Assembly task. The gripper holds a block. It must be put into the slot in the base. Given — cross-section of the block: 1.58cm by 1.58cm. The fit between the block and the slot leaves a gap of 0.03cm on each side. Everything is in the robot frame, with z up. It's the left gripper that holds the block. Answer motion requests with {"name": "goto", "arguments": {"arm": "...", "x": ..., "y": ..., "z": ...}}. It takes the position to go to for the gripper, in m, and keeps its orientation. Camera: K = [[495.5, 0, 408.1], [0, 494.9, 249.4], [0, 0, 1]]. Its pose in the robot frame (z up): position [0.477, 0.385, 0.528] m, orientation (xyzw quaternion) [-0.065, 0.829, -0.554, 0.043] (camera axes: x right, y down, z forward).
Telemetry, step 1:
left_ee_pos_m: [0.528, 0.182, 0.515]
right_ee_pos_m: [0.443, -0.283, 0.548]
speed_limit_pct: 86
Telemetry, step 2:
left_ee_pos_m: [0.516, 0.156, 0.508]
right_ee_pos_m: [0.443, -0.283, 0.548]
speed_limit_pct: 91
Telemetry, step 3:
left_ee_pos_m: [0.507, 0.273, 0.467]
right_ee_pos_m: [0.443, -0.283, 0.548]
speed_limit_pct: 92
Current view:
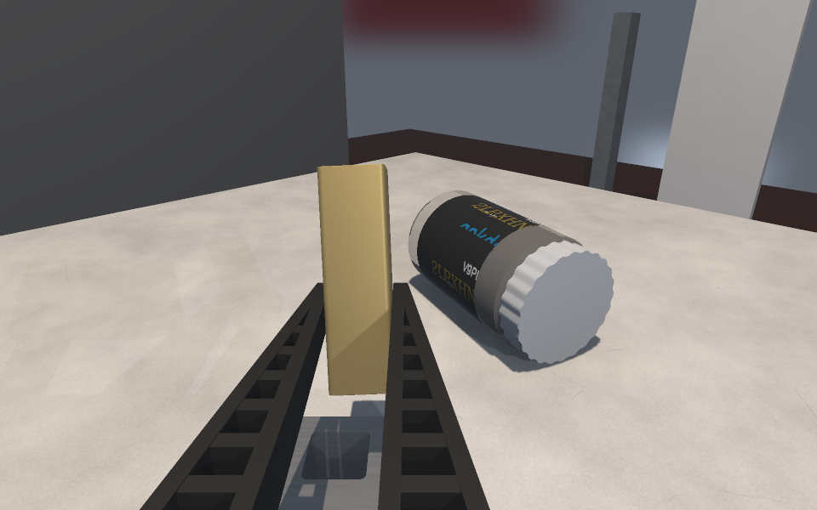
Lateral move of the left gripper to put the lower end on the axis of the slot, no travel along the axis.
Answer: {"name": "goto", "arguments": {"arm": "left", "x": 0.514, "y": 0.276, "z": 0.467}}
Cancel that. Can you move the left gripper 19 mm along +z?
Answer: {"name": "goto", "arguments": {"arm": "left", "x": 0.507, "y": 0.273, "z": 0.486}}
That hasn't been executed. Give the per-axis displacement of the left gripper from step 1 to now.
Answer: [-0.021, 0.091, -0.048]
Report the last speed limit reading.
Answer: 92%
